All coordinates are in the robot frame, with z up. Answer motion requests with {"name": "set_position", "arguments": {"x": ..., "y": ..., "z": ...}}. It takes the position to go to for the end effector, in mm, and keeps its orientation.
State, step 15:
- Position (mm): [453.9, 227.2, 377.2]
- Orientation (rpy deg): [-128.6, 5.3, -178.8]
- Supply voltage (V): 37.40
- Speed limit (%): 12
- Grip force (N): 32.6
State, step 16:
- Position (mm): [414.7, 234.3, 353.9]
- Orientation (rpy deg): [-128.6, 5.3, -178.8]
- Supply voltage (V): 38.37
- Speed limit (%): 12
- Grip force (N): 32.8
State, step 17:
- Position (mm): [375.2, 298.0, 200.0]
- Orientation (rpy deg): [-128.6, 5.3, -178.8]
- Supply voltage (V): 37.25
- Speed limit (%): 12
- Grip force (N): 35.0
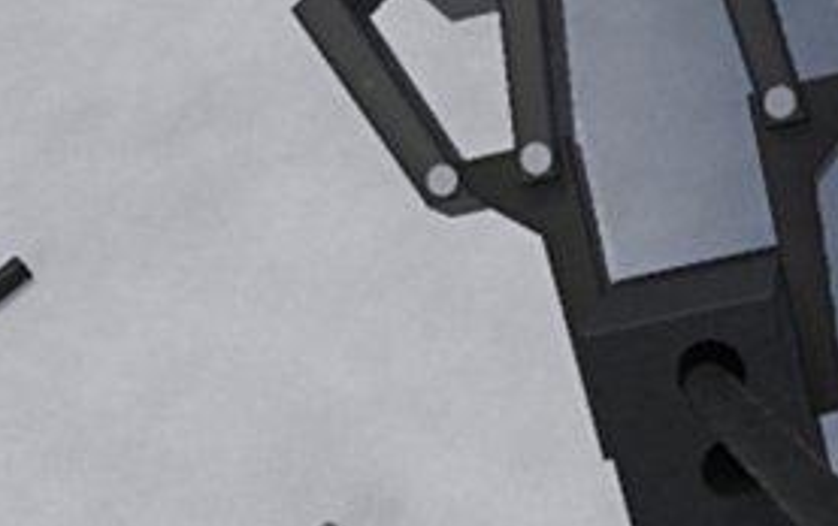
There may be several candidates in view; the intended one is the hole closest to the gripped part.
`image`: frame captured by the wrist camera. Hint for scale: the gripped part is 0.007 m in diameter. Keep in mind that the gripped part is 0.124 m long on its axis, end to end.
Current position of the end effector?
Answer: [375.2, 298.0, 200.0]
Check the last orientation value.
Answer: [-128.6, 5.3, -178.8]
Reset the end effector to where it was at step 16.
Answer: {"name": "set_position", "arguments": {"x": 414.7, "y": 234.3, "z": 353.9}}
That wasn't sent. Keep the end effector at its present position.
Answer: {"name": "set_position", "arguments": {"x": 375.2, "y": 298.0, "z": 200.0}}
